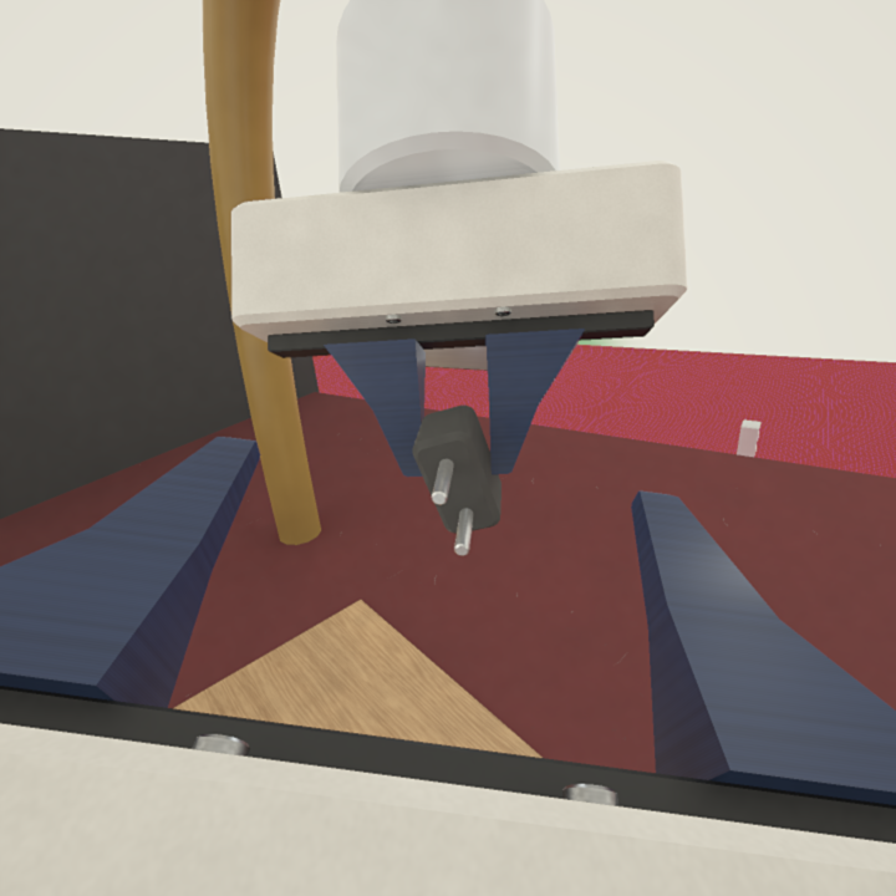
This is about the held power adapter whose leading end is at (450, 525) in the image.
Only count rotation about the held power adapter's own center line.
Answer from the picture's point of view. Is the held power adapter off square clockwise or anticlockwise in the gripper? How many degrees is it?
Anticlockwise, 14 degrees

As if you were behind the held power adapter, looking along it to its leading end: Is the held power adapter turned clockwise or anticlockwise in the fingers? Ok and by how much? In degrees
Clockwise, 14 degrees

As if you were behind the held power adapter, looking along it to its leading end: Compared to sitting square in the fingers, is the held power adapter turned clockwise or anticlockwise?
Clockwise
